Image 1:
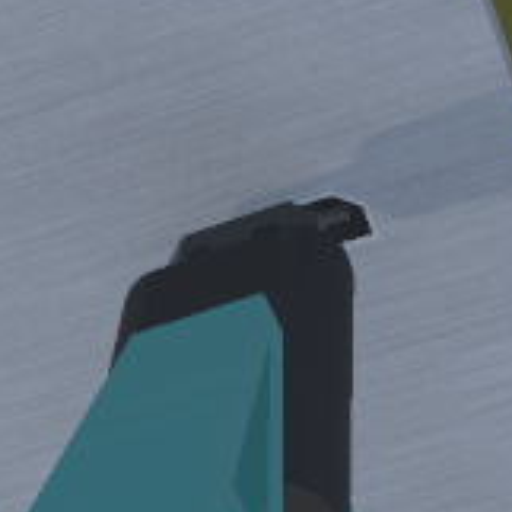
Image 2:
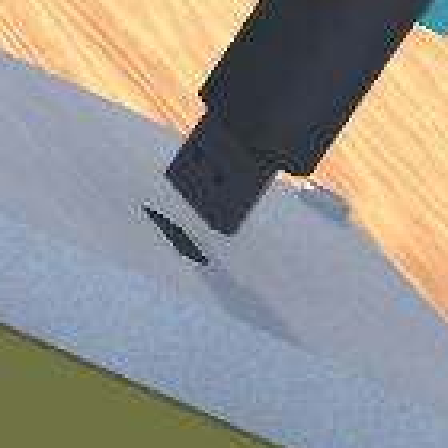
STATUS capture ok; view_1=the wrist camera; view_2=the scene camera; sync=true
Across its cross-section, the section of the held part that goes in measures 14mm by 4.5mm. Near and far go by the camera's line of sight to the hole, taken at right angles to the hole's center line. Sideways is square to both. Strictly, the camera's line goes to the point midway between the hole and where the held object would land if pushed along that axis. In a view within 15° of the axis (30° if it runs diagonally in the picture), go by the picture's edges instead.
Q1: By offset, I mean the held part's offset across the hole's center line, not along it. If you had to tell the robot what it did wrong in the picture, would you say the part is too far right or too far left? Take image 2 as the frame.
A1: I'd say it's too far right.

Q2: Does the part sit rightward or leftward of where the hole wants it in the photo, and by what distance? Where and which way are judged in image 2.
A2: Rightward, 1 mm

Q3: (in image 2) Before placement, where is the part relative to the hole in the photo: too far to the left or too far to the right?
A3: It's too far to the right.

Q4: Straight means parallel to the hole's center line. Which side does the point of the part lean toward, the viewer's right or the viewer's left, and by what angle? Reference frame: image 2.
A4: The viewer's left, 1.8°

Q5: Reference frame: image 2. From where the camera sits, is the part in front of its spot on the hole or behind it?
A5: behind
